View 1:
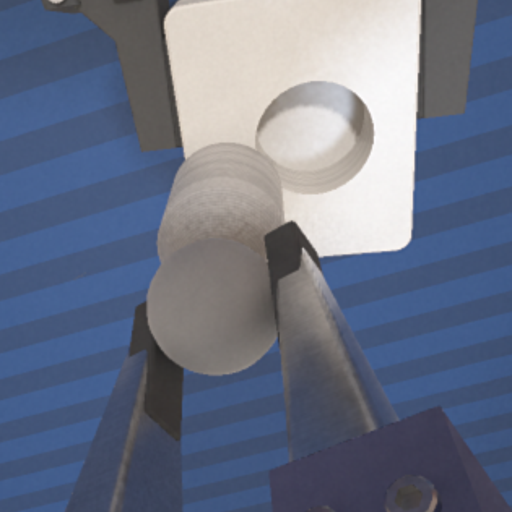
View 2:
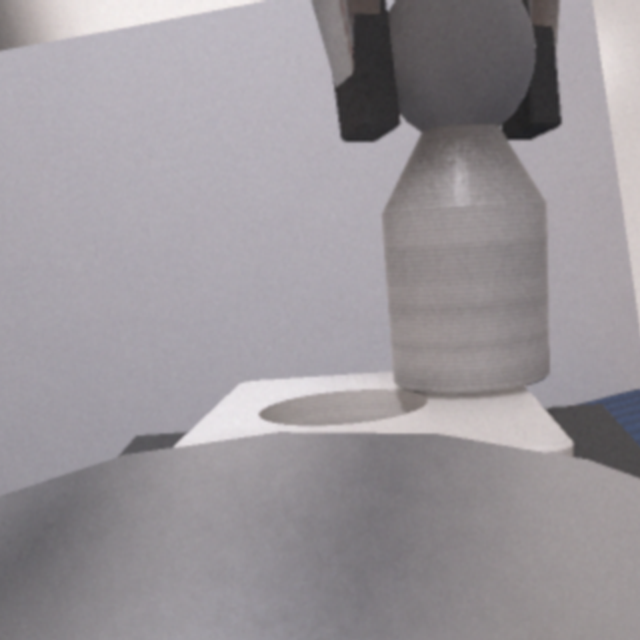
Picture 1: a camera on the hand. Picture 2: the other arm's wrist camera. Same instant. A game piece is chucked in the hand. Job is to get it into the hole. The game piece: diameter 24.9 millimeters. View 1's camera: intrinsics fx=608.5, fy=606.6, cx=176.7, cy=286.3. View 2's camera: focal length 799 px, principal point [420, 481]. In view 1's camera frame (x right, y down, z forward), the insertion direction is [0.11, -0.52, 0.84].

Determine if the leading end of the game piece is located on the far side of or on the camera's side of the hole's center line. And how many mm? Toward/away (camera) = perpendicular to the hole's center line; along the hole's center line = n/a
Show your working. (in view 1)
View 1: leading end at [226, 194], hole at [313, 140]
View 2: leading end at [471, 378], hole at [343, 406]
Let g be the gap along the axis, d the offset away from view 1's camera, and s the offset to the right in view 1
s ≈ -19.5 mm
In view 1 it looks 6.2 mm out along the axis: 0.33 g + 0.92 d + 0.21 s = 6.2
In view 2 it looks 2.6 mm out along the axis: 0.98 g + 0.2 d + 0.02 s = 2.6
Solving: g = 0.8 mm, d = 10.9 mm
Answer: 10.9 mm to the far side
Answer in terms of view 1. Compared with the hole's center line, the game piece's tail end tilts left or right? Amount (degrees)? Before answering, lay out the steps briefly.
Leading end at [226, 194]
50 mm back along its center line: [213, 319]
If it were straight, that would be at [213, 319]
The difference has a component of 0.0 px left
At about 6.29 px/mm, that's 0.0 / 6.29 = 0.0 mm
Its tail end leans asin(0.0 / 50) = 0° that way
Answer: 0 deg
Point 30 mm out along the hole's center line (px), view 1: [327, 196]
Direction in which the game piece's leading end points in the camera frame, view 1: [0.11, -0.52, 0.84]
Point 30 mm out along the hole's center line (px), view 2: [323, 190]
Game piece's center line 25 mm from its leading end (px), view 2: [463, 213]
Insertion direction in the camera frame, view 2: [0.06, 0.95, 0.29]
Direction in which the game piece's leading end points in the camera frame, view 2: [0.06, 0.95, 0.29]
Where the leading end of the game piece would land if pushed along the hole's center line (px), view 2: [471, 384]
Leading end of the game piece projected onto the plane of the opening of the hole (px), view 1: [227, 192]
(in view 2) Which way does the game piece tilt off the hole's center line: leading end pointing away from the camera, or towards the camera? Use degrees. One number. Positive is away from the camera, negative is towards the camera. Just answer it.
0
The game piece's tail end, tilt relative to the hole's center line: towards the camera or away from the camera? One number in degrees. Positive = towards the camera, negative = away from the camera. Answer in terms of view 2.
0
